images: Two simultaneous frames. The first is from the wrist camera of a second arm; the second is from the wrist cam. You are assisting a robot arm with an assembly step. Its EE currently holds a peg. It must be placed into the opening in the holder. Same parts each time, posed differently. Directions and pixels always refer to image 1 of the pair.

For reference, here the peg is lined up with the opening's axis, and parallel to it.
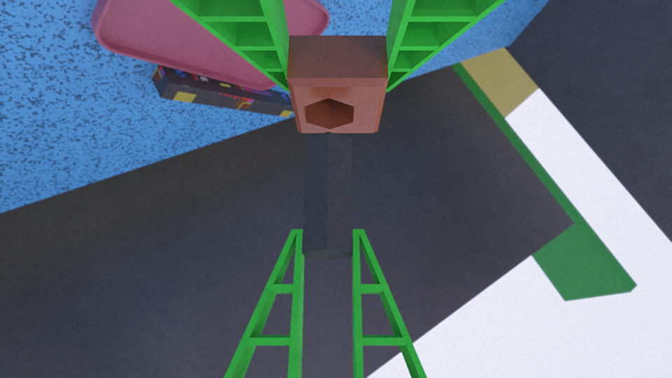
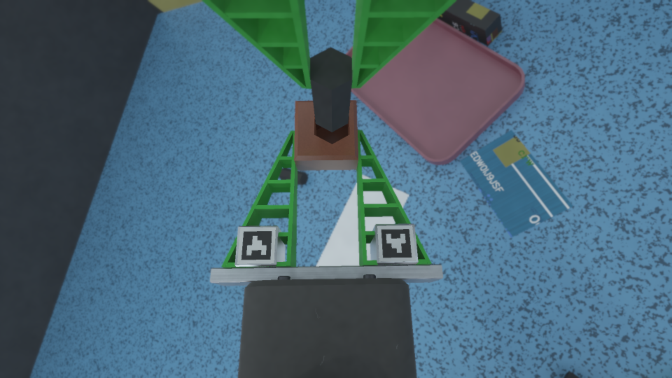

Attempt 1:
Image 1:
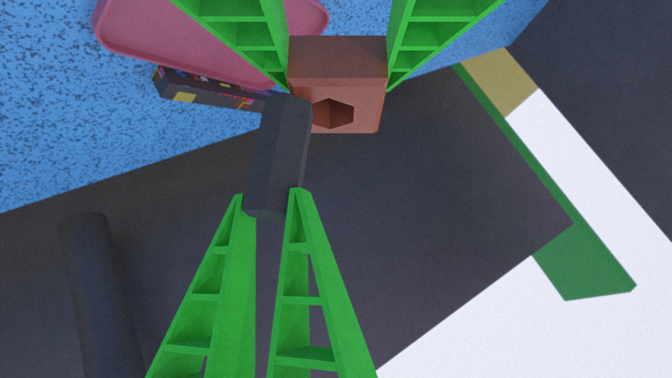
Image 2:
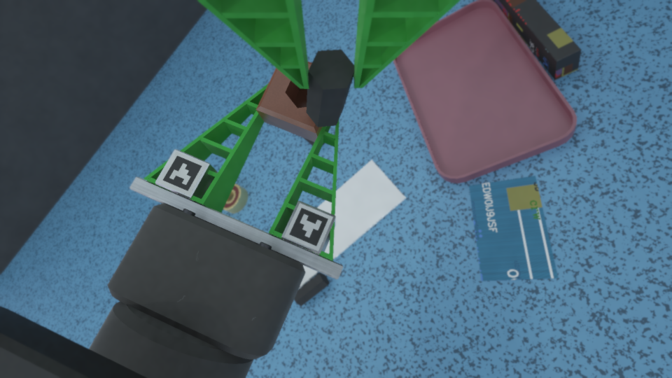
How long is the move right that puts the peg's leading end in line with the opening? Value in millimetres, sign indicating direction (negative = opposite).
13

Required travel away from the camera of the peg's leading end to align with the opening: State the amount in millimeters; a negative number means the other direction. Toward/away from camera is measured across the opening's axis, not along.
5

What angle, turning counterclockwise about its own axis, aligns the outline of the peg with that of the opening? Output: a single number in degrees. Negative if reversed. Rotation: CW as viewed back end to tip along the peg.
0
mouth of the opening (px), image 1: (329, 114)
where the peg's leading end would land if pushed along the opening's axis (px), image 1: (290, 103)
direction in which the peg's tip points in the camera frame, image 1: [0.12, -0.95, 0.30]

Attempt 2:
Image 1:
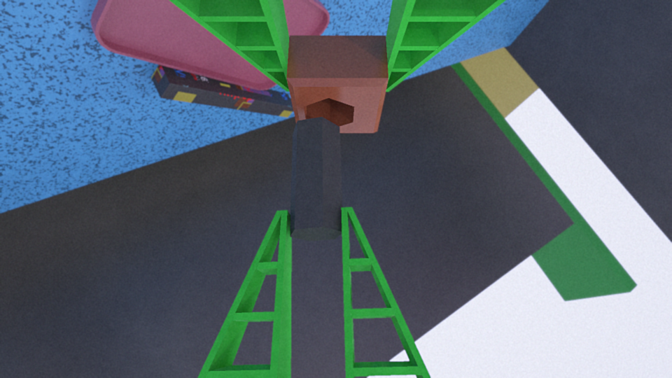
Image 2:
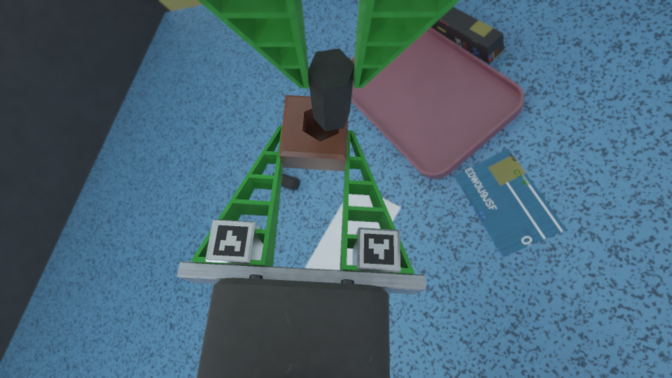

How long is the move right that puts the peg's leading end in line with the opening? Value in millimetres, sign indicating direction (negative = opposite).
4

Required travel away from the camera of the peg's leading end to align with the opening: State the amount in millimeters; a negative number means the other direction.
-2

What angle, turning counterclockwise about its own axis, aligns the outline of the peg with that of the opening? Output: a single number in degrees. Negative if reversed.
17
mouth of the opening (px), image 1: (329, 114)
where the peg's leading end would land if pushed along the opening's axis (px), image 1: (316, 117)
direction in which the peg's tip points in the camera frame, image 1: [-0.03, -0.92, 0.40]

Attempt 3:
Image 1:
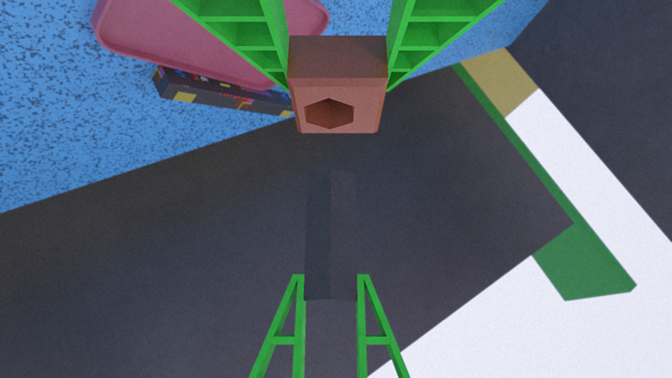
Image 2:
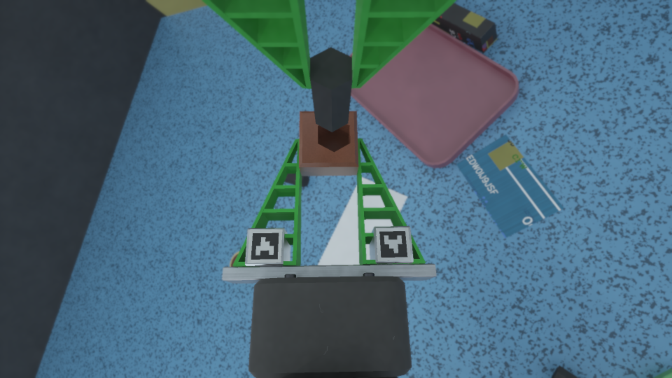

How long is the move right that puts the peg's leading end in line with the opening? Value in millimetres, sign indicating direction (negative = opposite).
-1

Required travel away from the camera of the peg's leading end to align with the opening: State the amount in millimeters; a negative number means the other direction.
1

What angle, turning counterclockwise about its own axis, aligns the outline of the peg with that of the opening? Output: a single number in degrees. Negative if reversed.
0
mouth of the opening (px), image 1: (329, 114)
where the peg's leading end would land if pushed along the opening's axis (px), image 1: (332, 113)
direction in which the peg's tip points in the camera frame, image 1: [0.00, -0.93, 0.36]

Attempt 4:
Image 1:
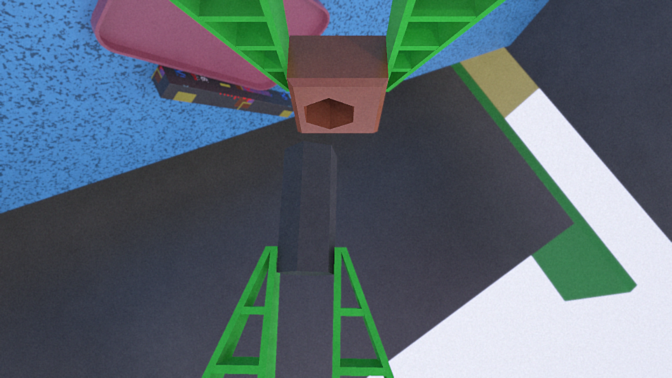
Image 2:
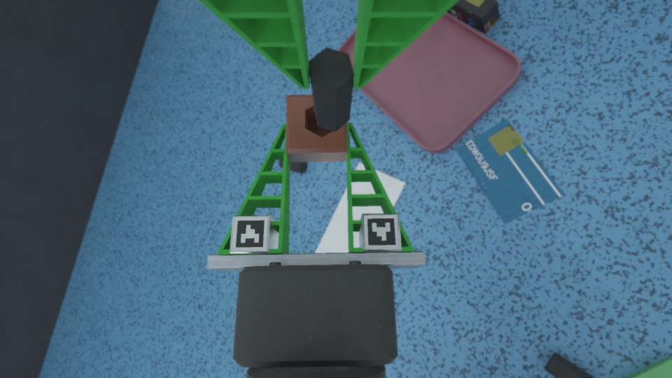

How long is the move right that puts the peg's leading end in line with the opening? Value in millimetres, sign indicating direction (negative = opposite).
5

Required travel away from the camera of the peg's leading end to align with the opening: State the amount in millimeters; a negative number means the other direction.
5

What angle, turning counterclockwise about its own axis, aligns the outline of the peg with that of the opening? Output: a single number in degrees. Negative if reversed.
-12
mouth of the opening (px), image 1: (329, 114)
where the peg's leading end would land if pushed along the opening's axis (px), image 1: (312, 105)
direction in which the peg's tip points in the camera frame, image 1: [0.02, -0.95, 0.32]

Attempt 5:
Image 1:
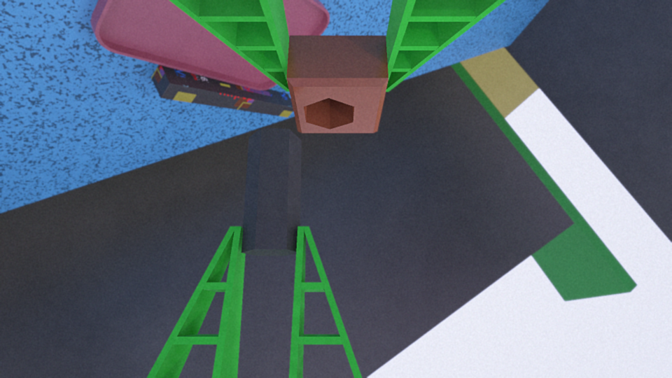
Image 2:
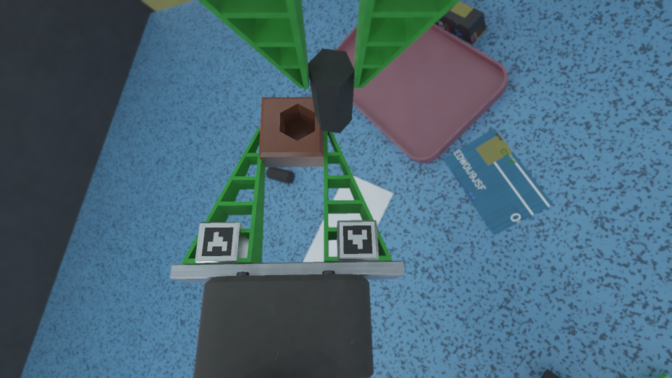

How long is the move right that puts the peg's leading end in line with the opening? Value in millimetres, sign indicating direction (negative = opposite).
17

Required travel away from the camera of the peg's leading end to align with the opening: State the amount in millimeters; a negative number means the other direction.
1

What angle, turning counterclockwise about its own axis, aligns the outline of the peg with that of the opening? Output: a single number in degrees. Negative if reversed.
-20
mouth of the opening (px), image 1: (329, 114)
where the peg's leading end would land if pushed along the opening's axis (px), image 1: (277, 109)
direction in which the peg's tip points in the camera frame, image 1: [-0.02, -0.95, 0.32]
